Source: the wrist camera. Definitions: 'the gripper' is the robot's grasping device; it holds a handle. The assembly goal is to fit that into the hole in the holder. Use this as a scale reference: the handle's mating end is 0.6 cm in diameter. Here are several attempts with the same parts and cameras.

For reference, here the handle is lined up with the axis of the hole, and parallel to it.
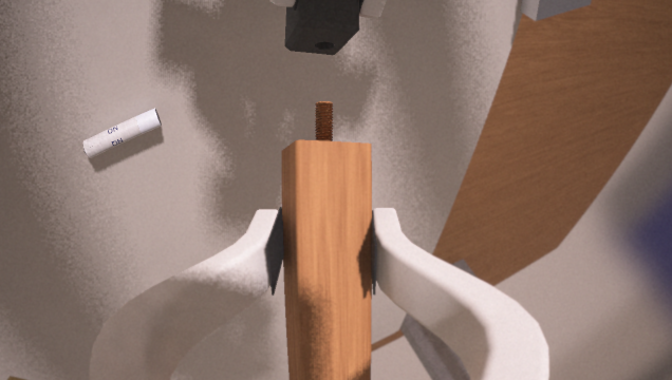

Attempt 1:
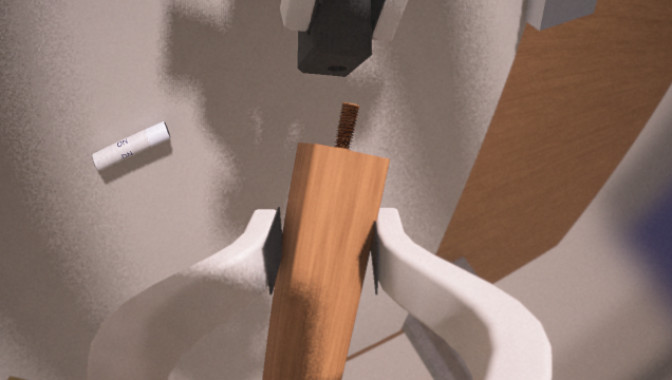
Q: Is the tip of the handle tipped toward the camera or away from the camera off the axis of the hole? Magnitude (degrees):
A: Toward, 6 degrees
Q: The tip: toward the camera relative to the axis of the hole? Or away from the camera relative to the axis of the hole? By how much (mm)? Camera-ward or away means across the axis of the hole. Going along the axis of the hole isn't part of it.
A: Toward, 8.9 mm
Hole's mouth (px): (336, 69)
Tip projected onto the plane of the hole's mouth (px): (350, 60)

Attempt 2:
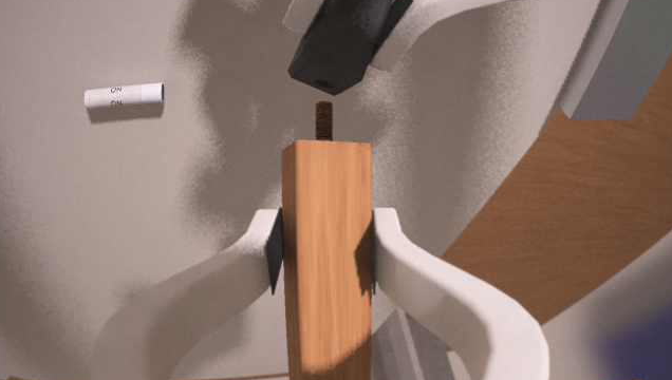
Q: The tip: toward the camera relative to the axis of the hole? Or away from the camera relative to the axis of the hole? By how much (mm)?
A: Away, 4.0 mm
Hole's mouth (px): (325, 84)
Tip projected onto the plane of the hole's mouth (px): (329, 90)

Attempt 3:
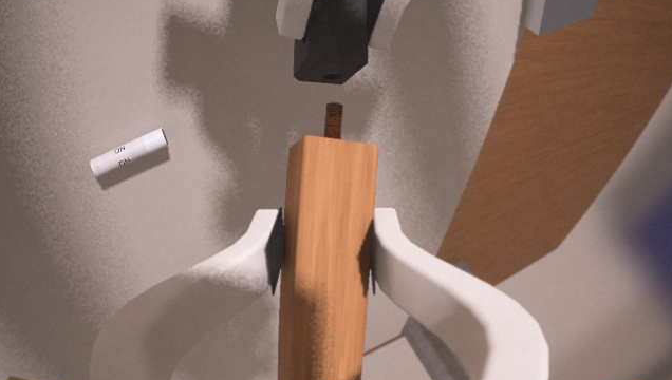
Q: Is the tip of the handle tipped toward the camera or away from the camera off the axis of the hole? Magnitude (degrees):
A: Away, 3 degrees
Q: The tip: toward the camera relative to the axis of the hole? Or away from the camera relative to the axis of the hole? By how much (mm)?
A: Toward, 1.3 mm
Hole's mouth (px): (332, 77)
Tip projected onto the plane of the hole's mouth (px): (334, 76)

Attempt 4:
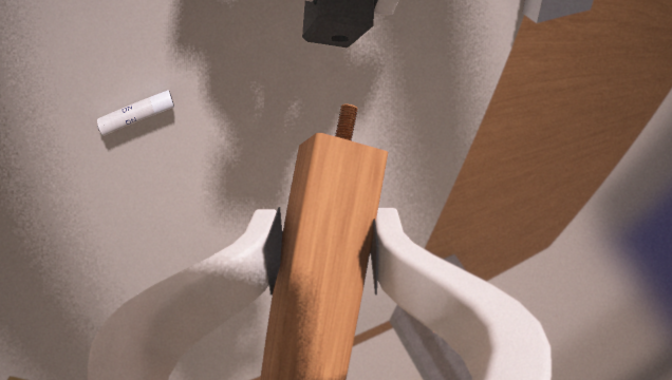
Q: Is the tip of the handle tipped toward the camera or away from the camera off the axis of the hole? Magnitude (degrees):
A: Away, 7 degrees
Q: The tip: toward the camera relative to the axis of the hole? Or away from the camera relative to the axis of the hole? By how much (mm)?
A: Toward, 6.1 mm
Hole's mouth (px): (339, 39)
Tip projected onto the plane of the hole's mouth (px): (352, 32)

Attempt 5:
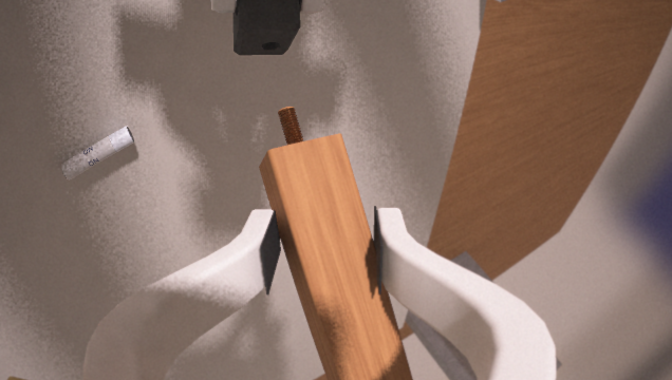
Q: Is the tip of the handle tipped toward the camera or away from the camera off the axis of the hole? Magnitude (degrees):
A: Away, 3 degrees
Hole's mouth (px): (270, 46)
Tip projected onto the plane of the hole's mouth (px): (281, 45)

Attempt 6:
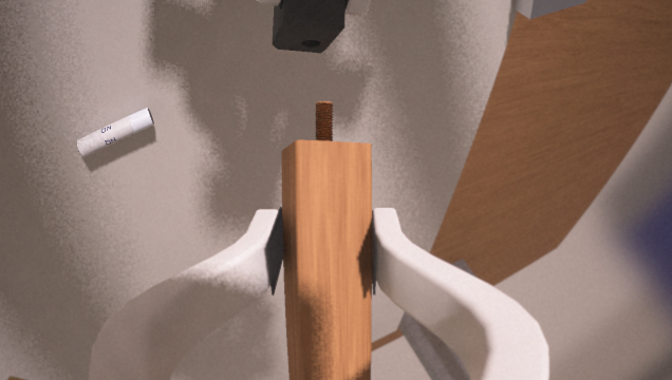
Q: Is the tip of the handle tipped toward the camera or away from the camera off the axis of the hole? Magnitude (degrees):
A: 0 degrees
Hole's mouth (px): (311, 44)
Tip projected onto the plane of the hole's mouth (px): (324, 43)

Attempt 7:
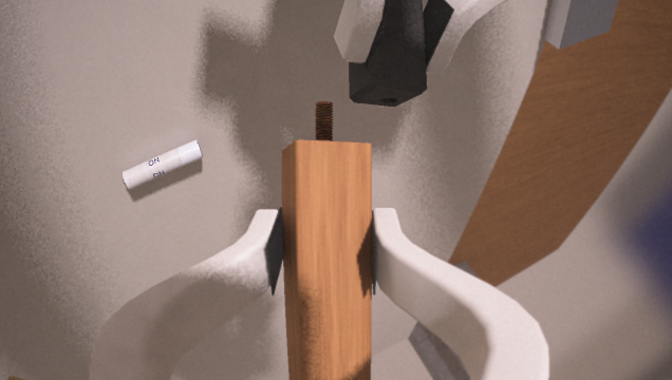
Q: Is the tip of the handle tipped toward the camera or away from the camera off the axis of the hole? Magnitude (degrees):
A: 0 degrees
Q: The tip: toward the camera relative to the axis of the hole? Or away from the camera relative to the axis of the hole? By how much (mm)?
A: Toward, 8.2 mm
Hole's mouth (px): (389, 100)
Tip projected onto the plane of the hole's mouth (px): (324, 94)
